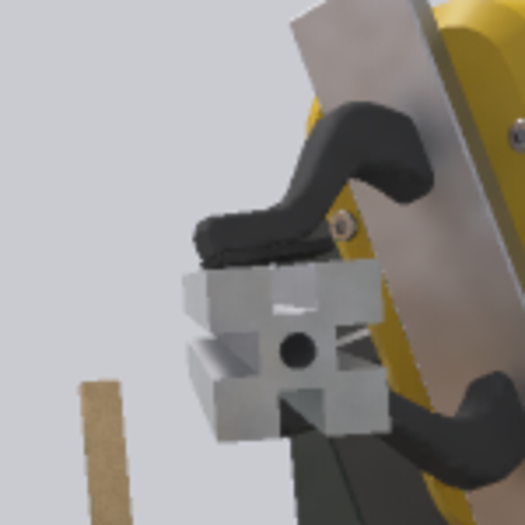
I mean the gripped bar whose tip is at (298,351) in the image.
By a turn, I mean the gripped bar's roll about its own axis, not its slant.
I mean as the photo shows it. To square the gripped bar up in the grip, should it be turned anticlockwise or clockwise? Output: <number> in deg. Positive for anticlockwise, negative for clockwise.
+16

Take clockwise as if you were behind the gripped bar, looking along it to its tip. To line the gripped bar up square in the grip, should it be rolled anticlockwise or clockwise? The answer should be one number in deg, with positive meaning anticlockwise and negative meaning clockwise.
-16

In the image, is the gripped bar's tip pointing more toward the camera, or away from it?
toward
